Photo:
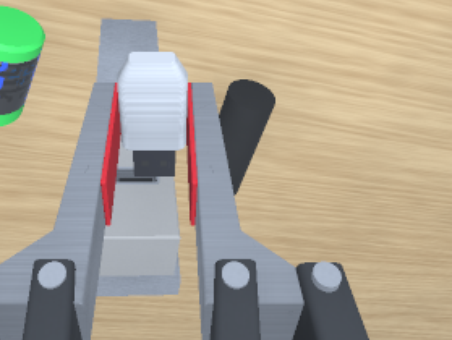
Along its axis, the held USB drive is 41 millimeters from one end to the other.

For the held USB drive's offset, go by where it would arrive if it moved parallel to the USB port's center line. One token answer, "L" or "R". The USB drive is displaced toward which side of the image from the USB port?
R
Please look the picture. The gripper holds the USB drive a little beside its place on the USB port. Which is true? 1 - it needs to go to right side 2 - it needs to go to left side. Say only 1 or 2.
2
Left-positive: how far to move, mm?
5.5 mm
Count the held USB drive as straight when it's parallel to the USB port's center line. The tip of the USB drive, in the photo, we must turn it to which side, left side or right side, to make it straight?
left
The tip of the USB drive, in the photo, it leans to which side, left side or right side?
right
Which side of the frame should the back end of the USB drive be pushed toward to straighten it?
Right
